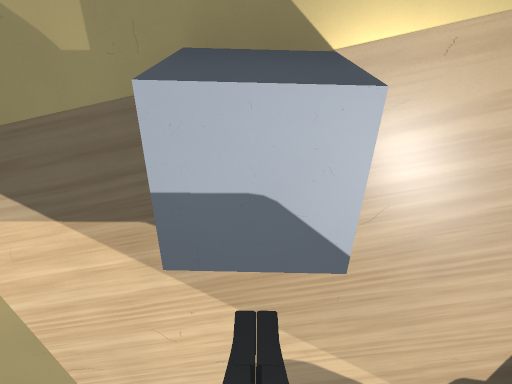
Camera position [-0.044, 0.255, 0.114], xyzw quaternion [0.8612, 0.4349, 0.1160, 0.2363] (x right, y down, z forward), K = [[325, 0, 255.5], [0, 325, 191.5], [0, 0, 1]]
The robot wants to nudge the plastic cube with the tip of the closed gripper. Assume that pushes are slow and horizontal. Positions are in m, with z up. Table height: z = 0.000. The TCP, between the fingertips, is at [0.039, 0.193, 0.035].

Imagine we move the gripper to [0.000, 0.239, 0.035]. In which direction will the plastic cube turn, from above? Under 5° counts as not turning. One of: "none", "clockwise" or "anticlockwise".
anticlockwise

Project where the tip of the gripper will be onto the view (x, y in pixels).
[304, 184]

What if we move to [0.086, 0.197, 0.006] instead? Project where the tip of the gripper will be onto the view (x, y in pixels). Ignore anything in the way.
[317, 321]
